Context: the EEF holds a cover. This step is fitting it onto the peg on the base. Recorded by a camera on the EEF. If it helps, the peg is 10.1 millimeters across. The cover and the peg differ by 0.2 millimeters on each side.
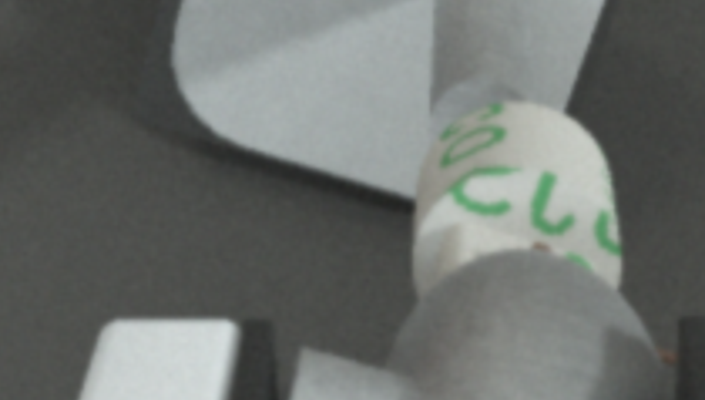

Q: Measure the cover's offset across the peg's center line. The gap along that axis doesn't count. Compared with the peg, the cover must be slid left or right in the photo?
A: Left
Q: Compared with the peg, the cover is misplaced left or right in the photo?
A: Right
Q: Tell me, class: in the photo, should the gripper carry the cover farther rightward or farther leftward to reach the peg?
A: It should carry it farther leftward.
